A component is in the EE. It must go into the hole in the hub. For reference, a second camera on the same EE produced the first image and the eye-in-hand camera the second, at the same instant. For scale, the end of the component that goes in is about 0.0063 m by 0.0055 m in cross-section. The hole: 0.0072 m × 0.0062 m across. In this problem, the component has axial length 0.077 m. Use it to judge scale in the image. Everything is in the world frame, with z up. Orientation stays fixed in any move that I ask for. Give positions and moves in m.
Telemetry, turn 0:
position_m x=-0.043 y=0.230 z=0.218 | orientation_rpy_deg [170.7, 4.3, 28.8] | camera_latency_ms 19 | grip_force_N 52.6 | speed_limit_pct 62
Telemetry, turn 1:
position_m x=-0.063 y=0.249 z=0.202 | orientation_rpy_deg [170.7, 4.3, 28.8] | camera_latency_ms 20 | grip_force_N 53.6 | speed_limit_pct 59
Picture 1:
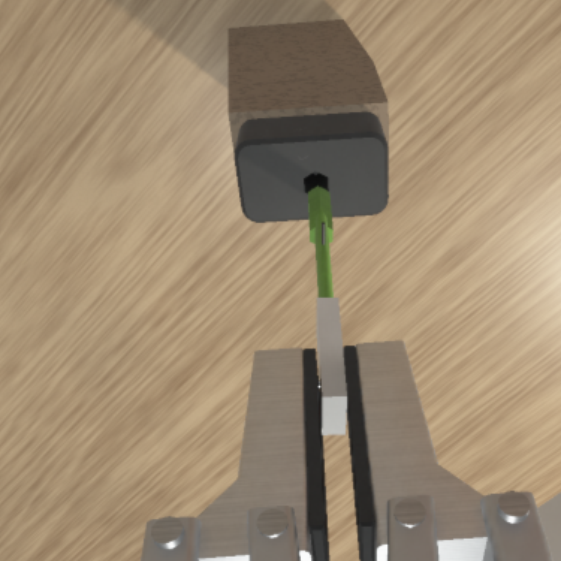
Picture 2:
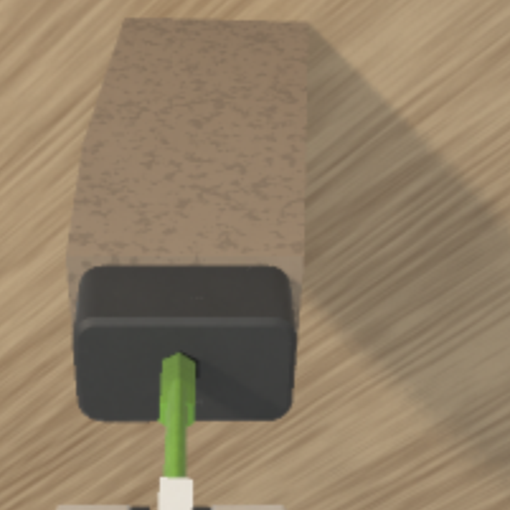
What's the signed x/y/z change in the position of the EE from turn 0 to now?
x=-0.020 y=0.019 z=-0.016
